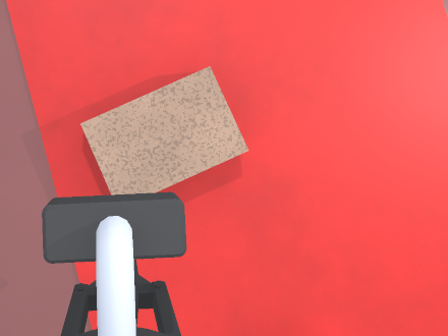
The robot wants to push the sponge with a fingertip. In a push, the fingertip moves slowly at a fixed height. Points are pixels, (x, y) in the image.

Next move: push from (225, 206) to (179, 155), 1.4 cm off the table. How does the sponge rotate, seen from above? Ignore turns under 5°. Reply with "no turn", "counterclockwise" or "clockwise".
no turn
